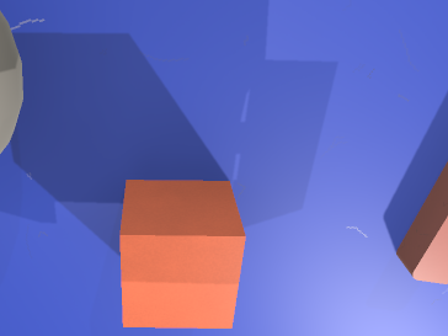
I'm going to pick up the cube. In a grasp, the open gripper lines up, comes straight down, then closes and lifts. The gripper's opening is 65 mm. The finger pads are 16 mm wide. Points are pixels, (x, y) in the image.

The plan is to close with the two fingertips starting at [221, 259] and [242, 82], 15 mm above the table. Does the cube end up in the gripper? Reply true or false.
false
